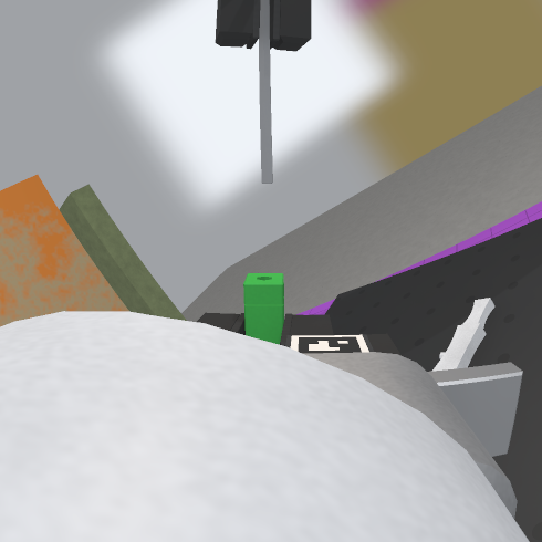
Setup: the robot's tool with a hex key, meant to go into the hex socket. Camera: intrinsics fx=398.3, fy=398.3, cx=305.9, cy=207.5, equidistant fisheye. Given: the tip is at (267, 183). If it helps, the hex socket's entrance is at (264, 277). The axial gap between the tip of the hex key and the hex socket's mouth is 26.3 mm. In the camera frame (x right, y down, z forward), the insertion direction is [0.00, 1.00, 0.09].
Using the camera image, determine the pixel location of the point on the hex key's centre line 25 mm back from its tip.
(265, 109)
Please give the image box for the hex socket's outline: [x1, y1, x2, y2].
[257, 275, 271, 280]
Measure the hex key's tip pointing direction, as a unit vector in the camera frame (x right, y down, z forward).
[0.03, 0.99, 0.10]
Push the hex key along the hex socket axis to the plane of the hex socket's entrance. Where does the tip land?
(268, 260)
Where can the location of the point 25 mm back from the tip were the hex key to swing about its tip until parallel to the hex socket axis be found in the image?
(267, 109)
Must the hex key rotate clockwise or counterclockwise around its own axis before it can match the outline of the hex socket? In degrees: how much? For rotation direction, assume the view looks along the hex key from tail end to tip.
Hard to tell from this view: somewhere between 4.0° clockwise and 37.0° counterclockwise. A closer look or another angle would help.
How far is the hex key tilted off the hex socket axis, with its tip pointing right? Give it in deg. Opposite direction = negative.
+1.9
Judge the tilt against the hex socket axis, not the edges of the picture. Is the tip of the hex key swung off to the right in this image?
Yes.
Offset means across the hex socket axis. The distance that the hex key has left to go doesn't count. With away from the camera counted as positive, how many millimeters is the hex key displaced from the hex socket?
23 mm
